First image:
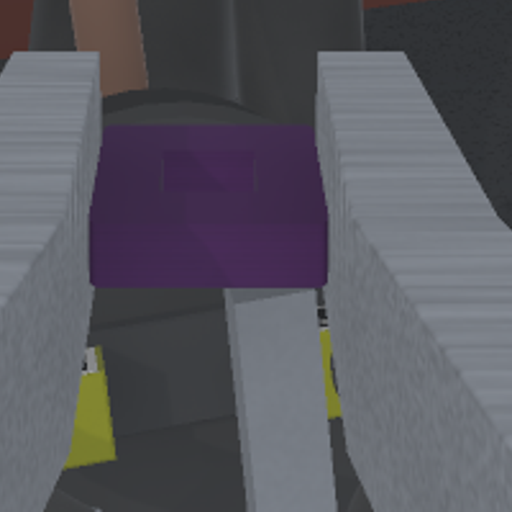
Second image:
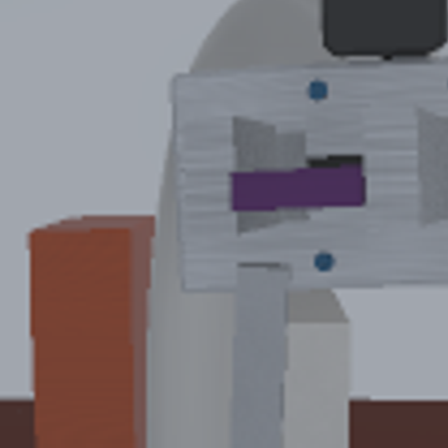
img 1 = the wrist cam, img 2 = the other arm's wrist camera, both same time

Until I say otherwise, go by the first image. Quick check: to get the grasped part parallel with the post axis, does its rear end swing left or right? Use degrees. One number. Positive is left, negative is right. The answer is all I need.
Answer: 6

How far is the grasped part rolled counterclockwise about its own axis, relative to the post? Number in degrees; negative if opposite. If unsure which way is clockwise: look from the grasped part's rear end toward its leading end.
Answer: -9

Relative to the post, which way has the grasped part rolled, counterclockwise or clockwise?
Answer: clockwise

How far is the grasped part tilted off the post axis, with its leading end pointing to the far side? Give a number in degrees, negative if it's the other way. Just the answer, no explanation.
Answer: 0

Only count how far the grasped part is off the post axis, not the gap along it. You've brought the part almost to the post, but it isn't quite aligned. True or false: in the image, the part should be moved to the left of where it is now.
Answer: False

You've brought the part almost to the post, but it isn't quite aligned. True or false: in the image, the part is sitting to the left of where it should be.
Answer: True

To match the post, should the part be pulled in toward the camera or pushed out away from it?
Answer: Pushed out

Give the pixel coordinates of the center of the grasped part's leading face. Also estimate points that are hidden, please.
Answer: [208, 233]

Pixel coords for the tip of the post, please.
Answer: [267, 276]

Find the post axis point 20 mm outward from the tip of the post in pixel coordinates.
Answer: [242, 38]

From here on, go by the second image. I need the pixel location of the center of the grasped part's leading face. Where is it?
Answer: [307, 207]

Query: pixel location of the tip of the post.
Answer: [264, 265]

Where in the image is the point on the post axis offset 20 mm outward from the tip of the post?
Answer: [273, 108]

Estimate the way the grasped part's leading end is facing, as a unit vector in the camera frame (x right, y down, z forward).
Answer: [0.03, 0.98, 0.21]

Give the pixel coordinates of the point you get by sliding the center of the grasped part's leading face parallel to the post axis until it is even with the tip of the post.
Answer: [303, 263]

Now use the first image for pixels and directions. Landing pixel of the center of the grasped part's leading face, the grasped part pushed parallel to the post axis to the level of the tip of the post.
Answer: [218, 325]
